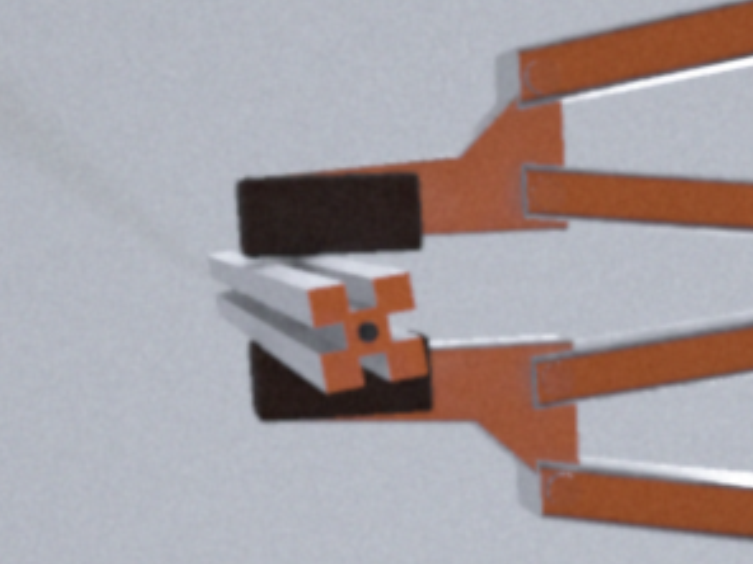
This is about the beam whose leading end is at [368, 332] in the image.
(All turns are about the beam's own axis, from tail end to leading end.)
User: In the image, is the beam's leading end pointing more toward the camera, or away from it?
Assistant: Toward

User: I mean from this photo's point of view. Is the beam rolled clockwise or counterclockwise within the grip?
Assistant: Counterclockwise
